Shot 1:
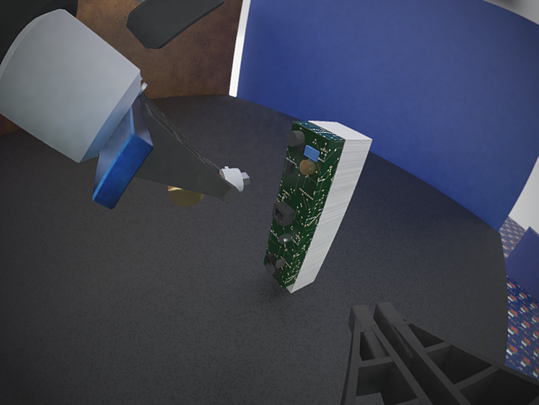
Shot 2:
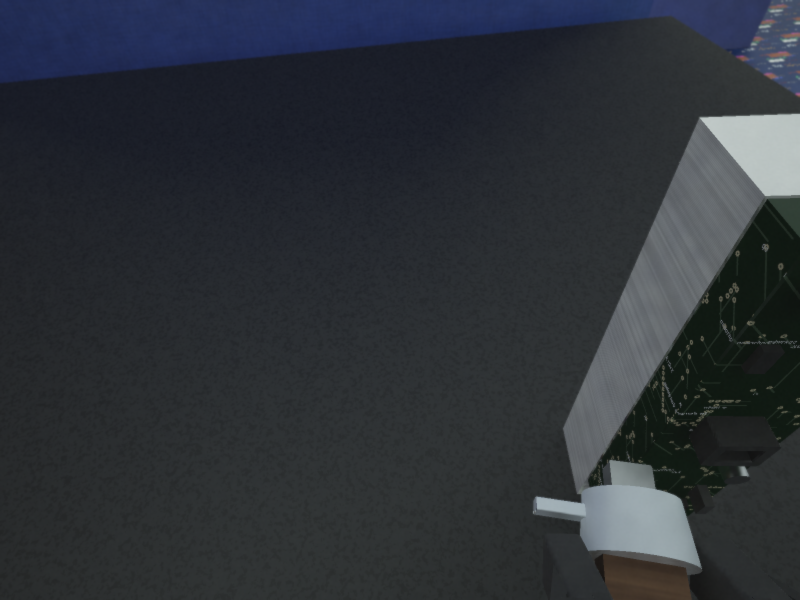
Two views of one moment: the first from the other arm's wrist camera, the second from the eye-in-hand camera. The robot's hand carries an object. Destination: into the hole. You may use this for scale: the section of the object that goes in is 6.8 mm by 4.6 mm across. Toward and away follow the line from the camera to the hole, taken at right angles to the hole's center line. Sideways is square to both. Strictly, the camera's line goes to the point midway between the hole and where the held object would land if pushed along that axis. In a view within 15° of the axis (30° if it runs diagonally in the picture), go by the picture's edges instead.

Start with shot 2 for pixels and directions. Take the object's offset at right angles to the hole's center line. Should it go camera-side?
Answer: No.

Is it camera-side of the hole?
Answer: Yes.

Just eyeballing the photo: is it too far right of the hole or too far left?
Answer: It's too far left.

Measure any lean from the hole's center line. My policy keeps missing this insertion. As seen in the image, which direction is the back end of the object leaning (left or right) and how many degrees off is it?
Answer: Left, 9 degrees

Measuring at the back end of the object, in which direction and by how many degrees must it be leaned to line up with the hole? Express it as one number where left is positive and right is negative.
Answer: -9°
